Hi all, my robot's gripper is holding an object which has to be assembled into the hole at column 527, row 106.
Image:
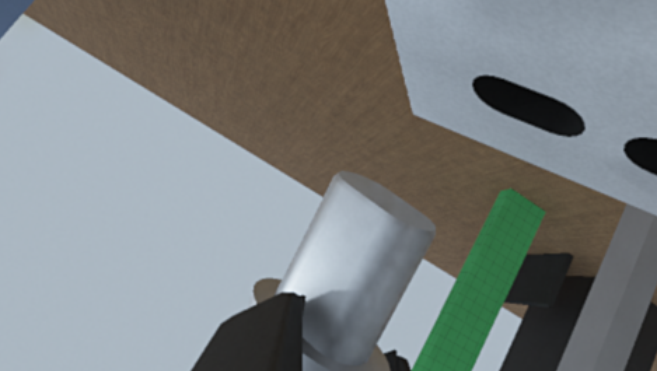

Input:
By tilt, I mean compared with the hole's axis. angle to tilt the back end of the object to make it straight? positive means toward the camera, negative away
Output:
+28°
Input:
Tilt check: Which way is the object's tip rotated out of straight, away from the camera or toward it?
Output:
The tip is rotated 28° toward the camera.
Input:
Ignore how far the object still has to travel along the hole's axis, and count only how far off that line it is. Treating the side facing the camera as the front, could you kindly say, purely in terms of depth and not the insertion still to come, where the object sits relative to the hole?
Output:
Behind it
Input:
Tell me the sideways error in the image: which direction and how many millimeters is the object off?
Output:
Left, 13 mm
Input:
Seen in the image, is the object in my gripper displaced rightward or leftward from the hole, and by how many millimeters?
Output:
Leftward, 13 mm
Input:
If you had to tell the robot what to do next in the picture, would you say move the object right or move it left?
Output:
I'd say move it right.
